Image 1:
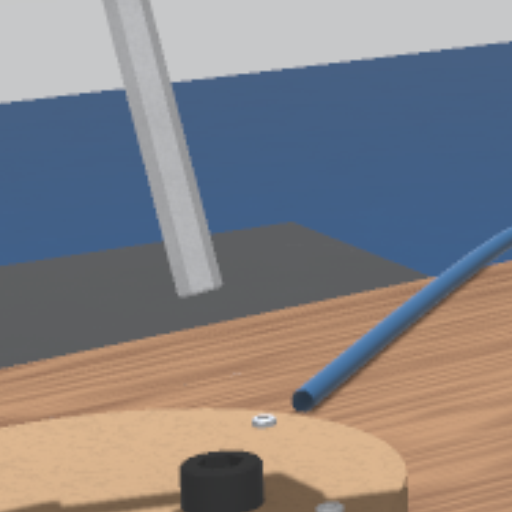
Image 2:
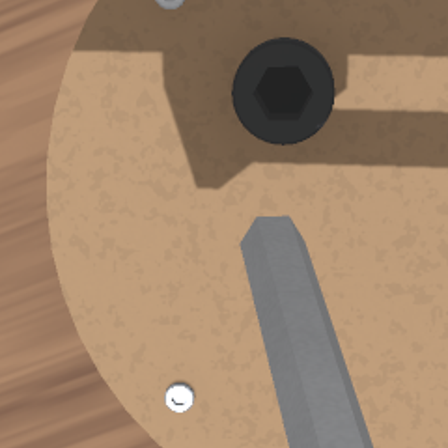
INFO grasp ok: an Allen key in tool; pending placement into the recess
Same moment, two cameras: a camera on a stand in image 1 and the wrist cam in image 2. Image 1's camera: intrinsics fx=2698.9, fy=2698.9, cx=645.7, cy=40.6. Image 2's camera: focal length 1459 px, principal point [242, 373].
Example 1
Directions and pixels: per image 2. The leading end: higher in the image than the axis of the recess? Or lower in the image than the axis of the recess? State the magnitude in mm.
15.4 mm lower
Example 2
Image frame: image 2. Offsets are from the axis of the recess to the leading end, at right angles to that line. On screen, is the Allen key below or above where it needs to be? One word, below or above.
below
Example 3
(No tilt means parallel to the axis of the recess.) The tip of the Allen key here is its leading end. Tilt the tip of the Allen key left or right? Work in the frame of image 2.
Right
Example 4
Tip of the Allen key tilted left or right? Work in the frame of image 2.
Left
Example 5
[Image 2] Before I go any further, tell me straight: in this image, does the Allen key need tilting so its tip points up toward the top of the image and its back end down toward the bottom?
No
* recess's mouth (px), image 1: [220, 461]
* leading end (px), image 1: [201, 292]
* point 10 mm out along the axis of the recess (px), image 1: [216, 405]
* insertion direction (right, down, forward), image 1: [0.04, 0.99, 0.14]
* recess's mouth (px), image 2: [283, 93]
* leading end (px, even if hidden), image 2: [271, 240]
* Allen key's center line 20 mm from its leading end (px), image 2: [294, 317]
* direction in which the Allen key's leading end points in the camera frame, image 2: [-0.11, -0.50, 0.86]
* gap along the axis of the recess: 26.2 mm
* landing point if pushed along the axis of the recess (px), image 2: [276, 205]
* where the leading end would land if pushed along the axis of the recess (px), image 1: [210, 437]
